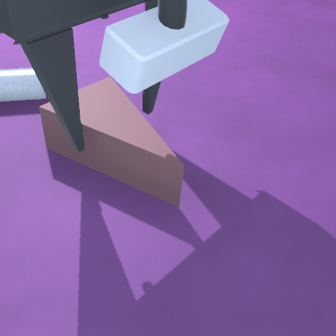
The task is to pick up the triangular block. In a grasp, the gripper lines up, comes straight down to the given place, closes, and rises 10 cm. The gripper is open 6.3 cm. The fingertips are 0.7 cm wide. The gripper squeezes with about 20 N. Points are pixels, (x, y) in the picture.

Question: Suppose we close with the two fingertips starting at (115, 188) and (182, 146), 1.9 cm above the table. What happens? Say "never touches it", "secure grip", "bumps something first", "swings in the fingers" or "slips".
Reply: secure grip
